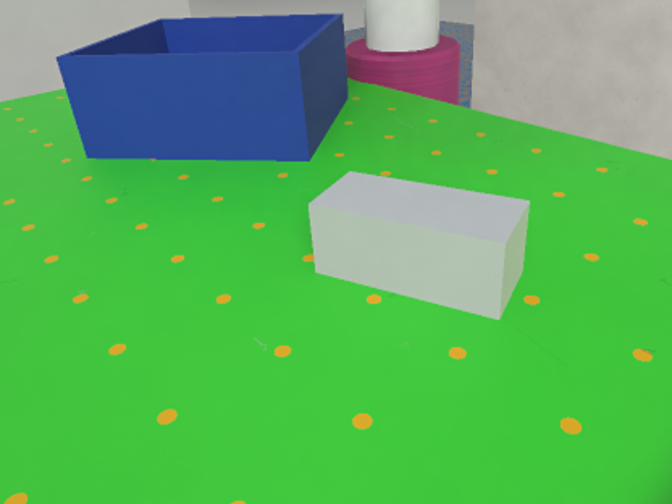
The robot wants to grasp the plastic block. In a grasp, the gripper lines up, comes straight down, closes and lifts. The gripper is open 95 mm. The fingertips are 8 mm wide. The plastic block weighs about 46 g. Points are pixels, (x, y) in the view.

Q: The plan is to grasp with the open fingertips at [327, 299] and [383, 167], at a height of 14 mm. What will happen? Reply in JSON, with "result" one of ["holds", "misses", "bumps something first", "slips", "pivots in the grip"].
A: {"result": "holds"}
